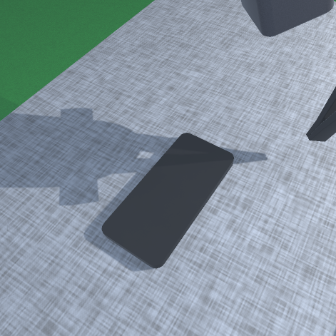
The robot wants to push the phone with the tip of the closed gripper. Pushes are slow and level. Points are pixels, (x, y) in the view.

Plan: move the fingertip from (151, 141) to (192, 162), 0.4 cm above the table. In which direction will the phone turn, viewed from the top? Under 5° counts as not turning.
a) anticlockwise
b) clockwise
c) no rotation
b
